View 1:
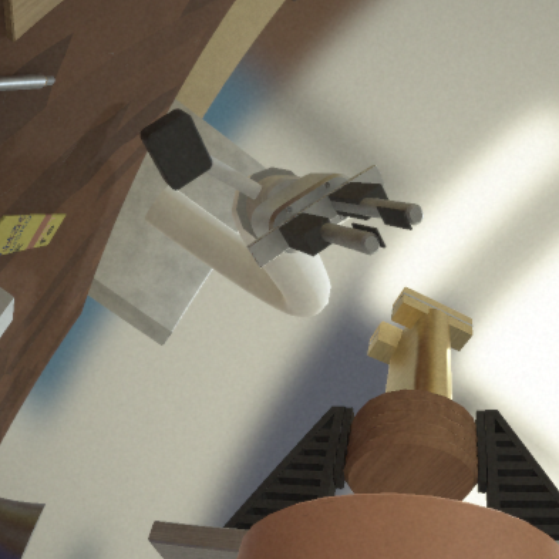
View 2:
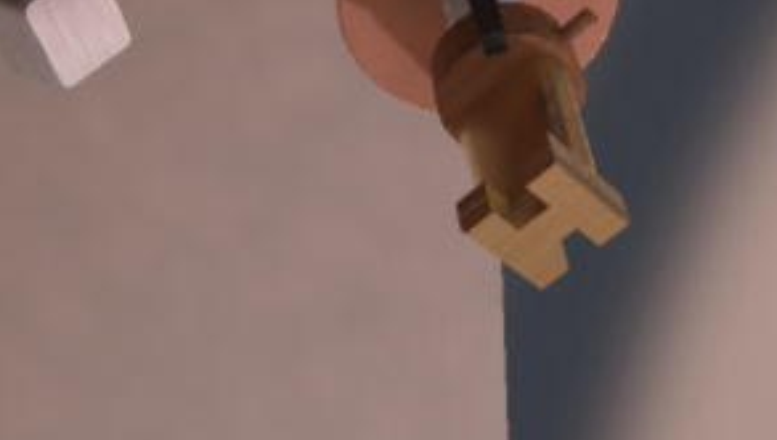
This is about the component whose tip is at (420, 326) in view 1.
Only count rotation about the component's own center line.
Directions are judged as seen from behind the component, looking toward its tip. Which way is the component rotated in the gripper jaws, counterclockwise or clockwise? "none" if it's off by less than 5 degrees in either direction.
clockwise
